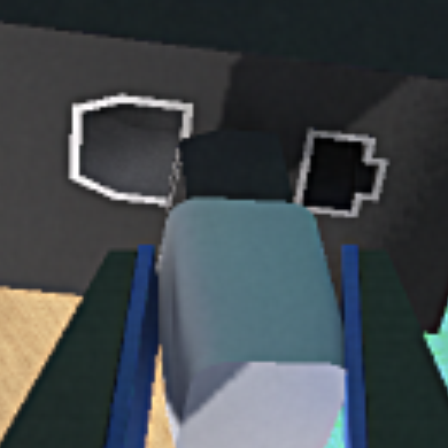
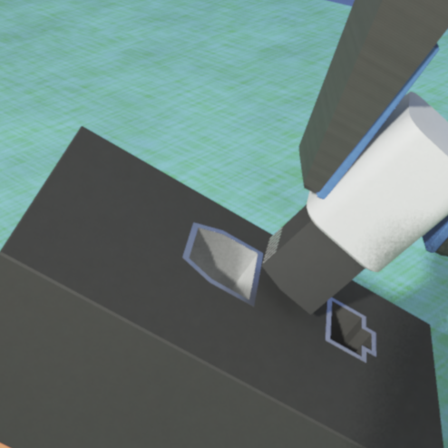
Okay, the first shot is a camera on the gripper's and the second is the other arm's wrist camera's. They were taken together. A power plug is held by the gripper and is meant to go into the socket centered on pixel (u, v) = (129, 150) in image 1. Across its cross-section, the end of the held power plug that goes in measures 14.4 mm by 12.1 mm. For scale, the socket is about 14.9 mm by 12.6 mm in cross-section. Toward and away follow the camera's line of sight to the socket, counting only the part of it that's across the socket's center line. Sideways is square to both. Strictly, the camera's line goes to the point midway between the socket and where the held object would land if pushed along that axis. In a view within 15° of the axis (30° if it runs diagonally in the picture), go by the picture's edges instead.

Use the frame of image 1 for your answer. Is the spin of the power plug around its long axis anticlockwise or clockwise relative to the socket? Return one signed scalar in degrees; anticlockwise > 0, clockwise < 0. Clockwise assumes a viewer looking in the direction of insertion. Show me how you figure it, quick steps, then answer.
Across its tip, its midline runs from (172, 169) to (265, 175)
Matched to the socket, that would run from (171, 172) to (266, 173)
So it's rolled about 4° clockwise
So: -4
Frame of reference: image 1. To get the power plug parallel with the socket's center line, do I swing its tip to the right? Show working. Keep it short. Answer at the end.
Tip at (219, 172)
30 mm back along its center line: (251, 353)
If it were straight, that would be at (203, 352)
The difference has a component of 48.0 px to the right
At about 9.35 px/mm, that's 48.0 / 9.35 = 5.1 mm
Its rear end leans asin(5.1 / 30) = 10° that way, so its tip points to the left
So: Yes
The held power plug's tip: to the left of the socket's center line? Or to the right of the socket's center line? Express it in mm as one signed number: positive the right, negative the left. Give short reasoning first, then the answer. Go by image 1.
Tip at (219, 172), socket at (129, 150)
Gap along the axis ≈ 3.7 mm
Pushed straight in, it lands at (221, 154)
Its miss has a component of 91.1 px to the right
Scale that way ≈ 7.82 px/mm
Offset = 91.1 / 7.82 = 11.6 mm
So: 11.6
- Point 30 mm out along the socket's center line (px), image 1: (97, 321)
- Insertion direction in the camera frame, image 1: [0.00, -0.64, 0.77]
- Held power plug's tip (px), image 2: (289, 273)
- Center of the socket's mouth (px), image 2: (223, 259)
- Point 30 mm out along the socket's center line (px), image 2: (313, 134)
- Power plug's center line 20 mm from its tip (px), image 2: (366, 204)
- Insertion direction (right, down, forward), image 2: [-0.51, 0.73, 0.47]
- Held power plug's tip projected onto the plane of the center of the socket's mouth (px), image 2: (278, 286)
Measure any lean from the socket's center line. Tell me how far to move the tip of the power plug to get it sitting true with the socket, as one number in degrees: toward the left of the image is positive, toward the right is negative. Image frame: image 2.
-10°
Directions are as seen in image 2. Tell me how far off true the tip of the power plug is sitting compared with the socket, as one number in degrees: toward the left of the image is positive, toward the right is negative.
10°
